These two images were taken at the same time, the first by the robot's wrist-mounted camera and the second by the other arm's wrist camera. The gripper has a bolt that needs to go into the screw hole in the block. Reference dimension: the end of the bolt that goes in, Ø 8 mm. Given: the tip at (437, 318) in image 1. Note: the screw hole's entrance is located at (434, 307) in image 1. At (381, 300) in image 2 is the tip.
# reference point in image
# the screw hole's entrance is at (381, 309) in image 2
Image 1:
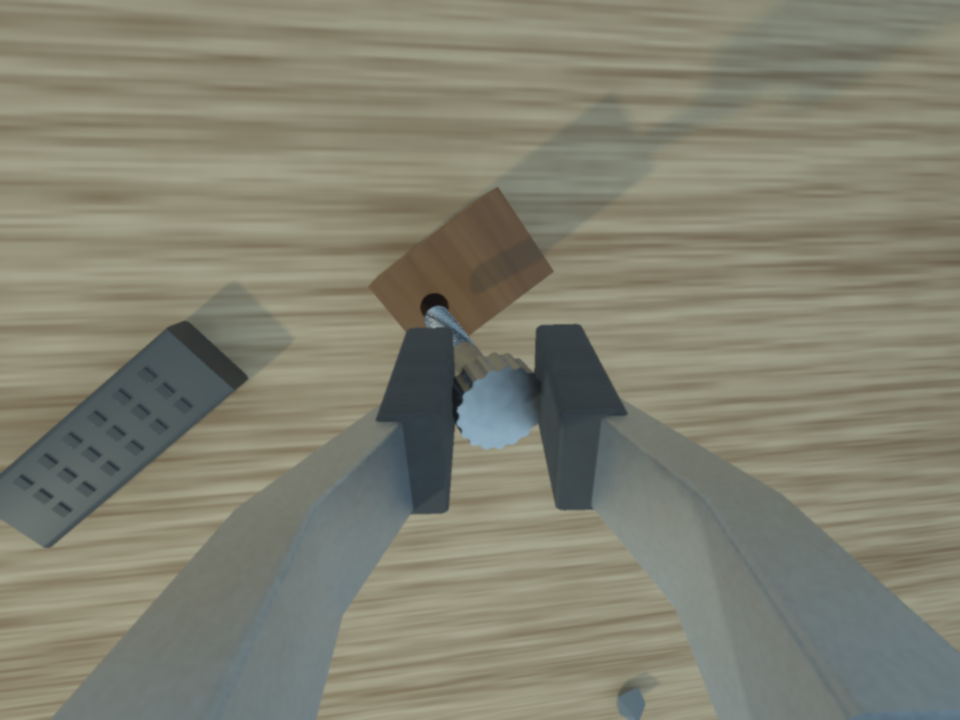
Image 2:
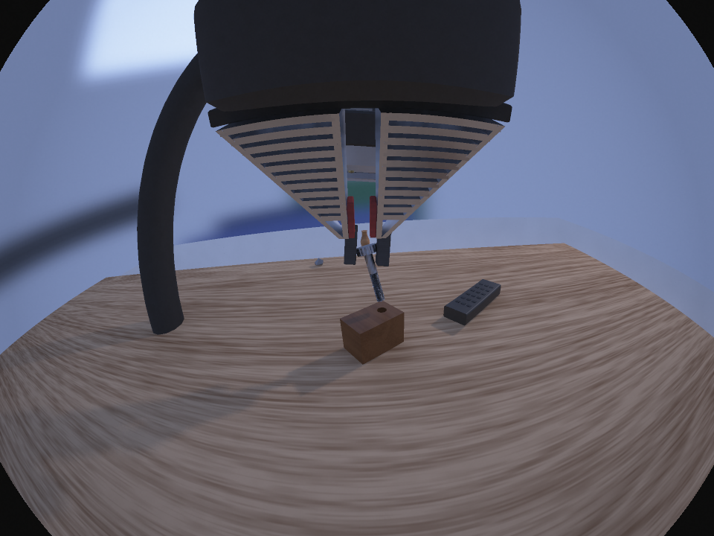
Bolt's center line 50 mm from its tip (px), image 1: (499, 404)
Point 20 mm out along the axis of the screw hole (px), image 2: (380, 291)

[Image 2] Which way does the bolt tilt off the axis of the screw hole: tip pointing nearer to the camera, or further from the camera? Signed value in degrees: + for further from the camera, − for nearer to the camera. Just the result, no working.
-10

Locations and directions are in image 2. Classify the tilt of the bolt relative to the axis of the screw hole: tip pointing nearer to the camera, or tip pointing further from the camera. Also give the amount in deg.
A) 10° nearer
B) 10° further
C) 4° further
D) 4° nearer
A
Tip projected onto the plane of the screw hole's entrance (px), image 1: (435, 312)
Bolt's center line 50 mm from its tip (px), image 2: (366, 248)

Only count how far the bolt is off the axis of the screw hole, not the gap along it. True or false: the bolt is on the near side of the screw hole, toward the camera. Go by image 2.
False

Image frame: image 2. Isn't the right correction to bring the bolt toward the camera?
Yes
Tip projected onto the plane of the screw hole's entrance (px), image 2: (381, 309)
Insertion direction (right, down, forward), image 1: [-0.14, -0.26, 0.95]

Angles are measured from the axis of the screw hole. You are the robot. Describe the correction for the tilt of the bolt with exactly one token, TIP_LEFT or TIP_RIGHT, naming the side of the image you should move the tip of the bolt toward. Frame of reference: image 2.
TIP_LEFT
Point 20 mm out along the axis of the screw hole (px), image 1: (437, 319)
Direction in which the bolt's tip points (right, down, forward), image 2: [0.28, 0.95, 0.17]
